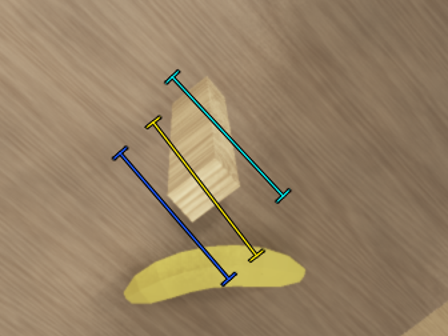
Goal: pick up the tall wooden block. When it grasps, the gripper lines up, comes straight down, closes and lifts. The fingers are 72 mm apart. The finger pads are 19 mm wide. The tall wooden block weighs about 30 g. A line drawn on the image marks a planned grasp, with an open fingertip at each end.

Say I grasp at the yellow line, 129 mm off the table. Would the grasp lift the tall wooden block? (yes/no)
no
